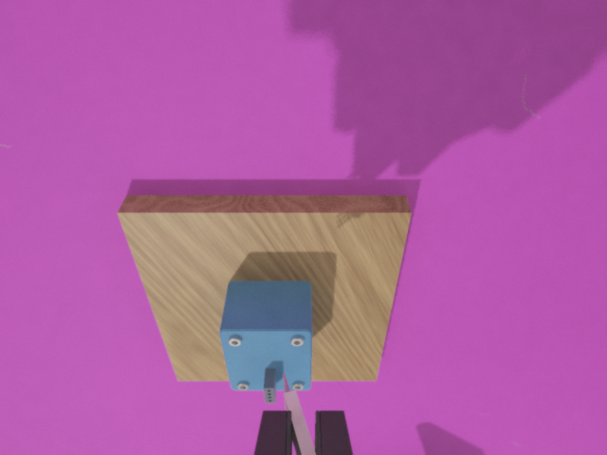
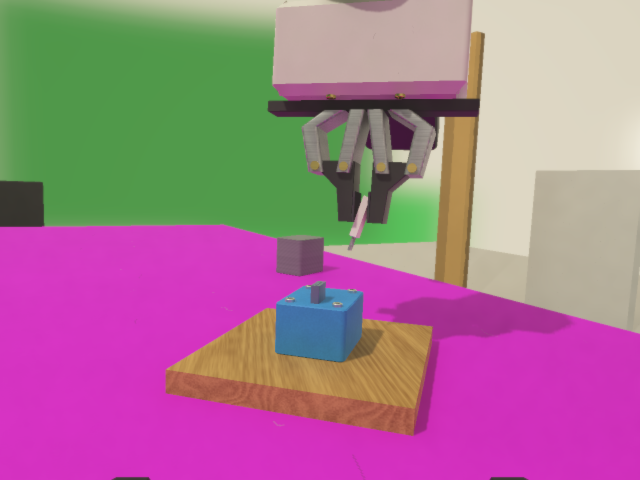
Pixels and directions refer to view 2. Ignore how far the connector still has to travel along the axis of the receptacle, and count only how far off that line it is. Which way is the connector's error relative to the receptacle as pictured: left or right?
Right
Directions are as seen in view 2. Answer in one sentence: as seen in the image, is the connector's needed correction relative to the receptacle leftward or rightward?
Its needed correction is leftward.
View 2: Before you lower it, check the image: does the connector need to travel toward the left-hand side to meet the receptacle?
Yes
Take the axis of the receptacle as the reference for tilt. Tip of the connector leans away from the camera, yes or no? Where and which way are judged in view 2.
No
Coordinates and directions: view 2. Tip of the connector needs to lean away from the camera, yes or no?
Yes
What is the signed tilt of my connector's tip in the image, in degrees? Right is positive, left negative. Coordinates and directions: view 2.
-17°
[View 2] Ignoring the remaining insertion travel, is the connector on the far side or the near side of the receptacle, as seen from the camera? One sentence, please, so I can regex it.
It is on the far side.
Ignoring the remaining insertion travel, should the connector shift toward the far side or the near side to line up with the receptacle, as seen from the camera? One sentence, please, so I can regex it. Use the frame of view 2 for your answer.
It should shift toward the near side.
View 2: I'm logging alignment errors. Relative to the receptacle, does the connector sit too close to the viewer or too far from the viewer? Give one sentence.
It sits too far from the viewer.
